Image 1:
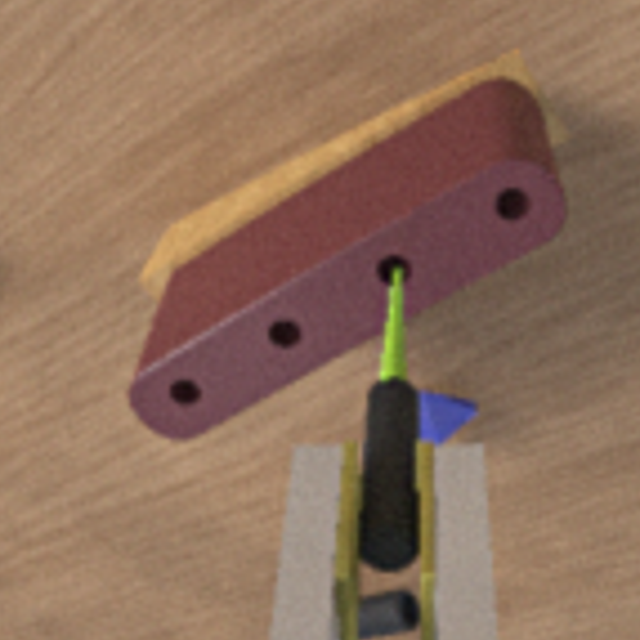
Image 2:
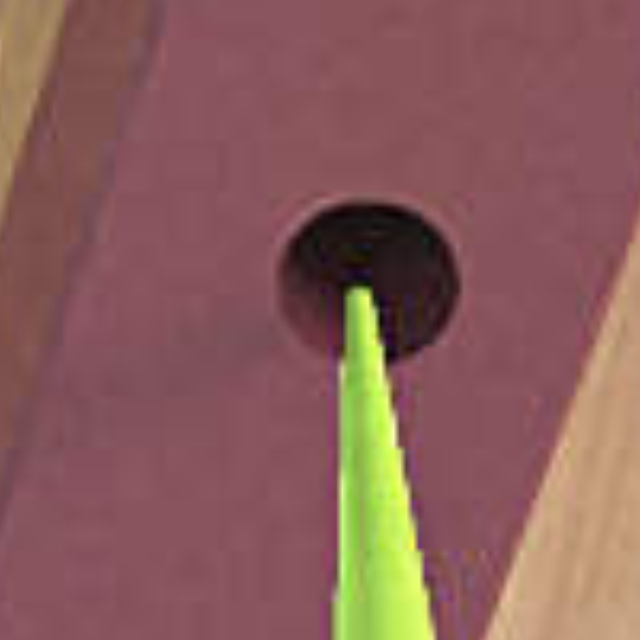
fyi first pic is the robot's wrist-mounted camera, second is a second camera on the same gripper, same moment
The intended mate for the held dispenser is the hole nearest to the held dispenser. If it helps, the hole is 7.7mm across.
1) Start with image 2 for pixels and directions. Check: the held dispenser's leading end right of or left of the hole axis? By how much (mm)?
0 mm

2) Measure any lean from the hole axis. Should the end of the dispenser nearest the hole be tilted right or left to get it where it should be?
right

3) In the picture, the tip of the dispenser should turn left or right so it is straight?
right

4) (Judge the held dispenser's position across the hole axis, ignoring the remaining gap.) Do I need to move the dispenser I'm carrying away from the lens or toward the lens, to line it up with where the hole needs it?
I need to move it toward the lens.

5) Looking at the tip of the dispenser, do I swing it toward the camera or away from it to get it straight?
Away
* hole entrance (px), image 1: [394, 270]
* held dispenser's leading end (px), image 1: [397, 269]
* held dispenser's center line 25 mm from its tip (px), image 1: [395, 328]
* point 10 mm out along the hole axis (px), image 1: [393, 294]
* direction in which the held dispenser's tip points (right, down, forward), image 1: [-0.03, -0.59, 0.80]
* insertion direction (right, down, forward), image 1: [-0.03, -0.62, 0.78]
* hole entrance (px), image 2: [368, 284]
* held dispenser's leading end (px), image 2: [358, 300]
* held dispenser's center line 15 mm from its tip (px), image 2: [371, 467]
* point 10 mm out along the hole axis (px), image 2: [369, 386]
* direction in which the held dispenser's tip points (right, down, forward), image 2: [-0.03, -0.46, 0.89]
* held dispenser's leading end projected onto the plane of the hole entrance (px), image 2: [358, 299]
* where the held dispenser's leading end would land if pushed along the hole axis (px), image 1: [397, 269]
